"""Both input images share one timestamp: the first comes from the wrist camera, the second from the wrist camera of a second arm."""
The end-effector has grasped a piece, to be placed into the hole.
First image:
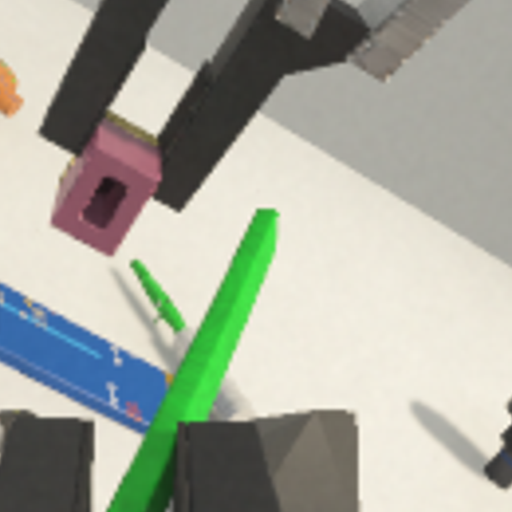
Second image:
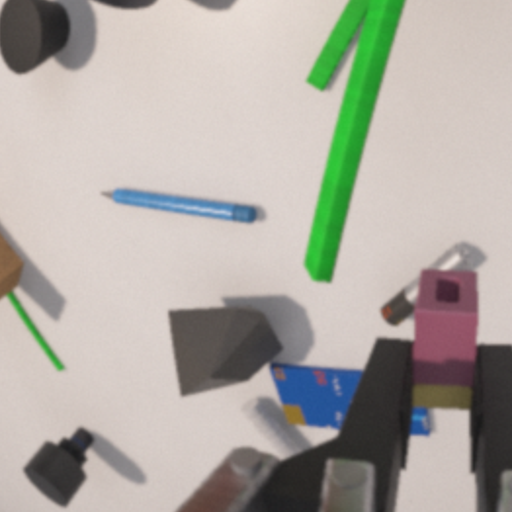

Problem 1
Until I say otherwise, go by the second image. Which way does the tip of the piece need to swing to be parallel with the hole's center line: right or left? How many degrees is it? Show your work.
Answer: Tip at [317, 272]
30 mm back along its center line: [359, 98]
If it were straight, that would be at [308, 96]
The difference has a component of 47.0 px right
At about 6.43 px/mm, that's 47.0 / 6.43 = 7.3 mm
Its rear end leans asin(7.3 / 30) = 14° that way, so its tip points left
=> 14 degrees right

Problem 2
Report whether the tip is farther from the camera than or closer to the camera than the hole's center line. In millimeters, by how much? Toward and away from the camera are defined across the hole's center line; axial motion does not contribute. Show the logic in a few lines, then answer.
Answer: The second image: tip at [317, 272], hole at [448, 289]
The first image: tip at [265, 231], hole at [104, 203]
Let g be the gap along the axis, d the offset away from the second image's camera, and s the offset to the right in the second image
s ≈ -23.6 mm
In the second image it looks 1.1 mm out along the axis: 0.84 g + 0.53 d + 0.08 s = 1.1
In the first image it looks 2.0 mm out along the axis: 0.34 g + 0.9 d - 0.27 s = 2.0
Solving: g = 8.7 mm, d = -8.1 mm
=> 8.1 mm closer

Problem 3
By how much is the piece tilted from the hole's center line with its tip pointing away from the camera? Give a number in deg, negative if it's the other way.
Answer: -11

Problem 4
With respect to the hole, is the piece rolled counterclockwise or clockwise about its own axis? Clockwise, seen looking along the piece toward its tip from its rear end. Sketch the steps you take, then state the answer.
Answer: Across its tip, its midline runs from [307, 271] to [327, 273]
Matched to the hole, that would run from [307, 269] to [327, 275]
So it's rolled about 29° counterclockwise
=> counterclockwise
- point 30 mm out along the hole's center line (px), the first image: [97, 279]
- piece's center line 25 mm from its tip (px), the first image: [231, 309]
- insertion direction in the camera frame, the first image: [0.00, -0.24, 0.97]
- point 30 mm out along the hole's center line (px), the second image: [456, 138]
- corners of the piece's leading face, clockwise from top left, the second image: [302, 263], [321, 265], [333, 283], [312, 281]
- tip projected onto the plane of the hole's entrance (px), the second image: [320, 313]
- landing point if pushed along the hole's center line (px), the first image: [259, 212]

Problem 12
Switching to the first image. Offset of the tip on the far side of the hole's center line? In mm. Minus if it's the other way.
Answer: 4.7

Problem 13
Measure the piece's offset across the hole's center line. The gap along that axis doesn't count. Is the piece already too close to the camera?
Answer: No

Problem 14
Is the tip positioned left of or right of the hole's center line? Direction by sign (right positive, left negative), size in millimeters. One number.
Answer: 24.5
